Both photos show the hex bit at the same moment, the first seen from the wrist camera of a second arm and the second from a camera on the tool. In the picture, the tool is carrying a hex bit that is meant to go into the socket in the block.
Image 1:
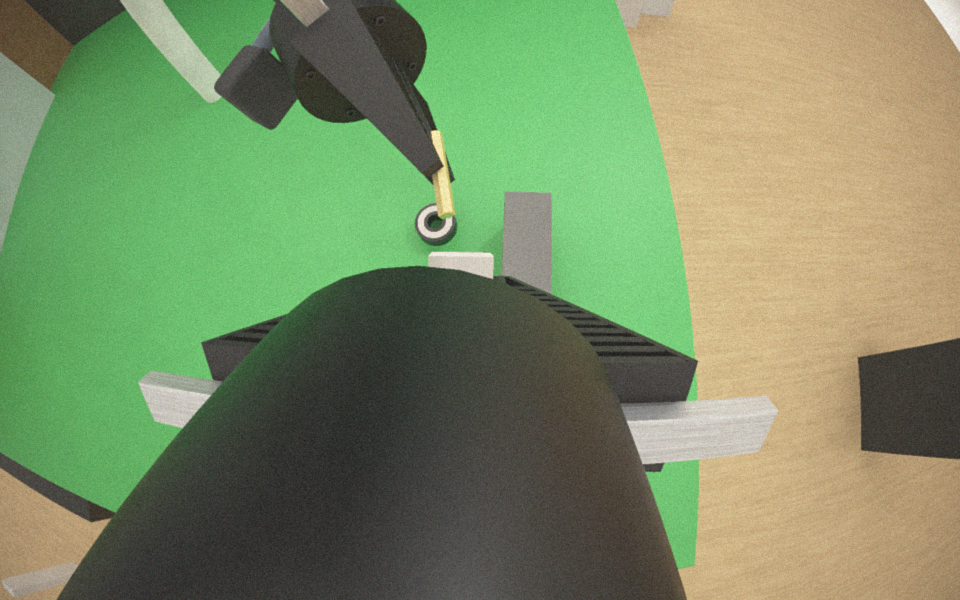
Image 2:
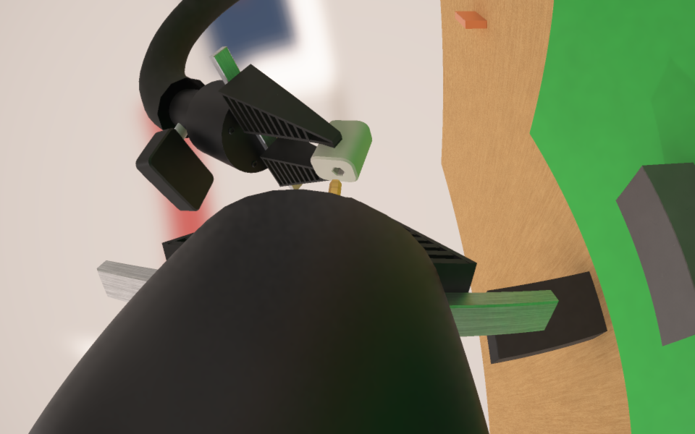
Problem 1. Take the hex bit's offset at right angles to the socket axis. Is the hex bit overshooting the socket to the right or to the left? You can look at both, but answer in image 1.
left
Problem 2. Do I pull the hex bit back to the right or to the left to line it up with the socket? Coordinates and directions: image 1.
right
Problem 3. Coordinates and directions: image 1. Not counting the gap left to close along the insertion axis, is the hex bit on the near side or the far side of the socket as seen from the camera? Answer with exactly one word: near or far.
far
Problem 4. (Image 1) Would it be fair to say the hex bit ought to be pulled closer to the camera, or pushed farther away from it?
pulled
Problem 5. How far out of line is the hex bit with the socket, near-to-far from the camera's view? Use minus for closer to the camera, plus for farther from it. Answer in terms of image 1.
+5.6 mm
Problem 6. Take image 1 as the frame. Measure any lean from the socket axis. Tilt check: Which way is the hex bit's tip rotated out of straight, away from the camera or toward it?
The tip is rotated 19° toward the camera.
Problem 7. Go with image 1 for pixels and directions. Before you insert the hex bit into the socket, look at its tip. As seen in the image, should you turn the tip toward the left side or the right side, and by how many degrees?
The left side, 10 degrees
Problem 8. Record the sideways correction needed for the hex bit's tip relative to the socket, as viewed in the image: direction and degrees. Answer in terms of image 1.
Left, 10°
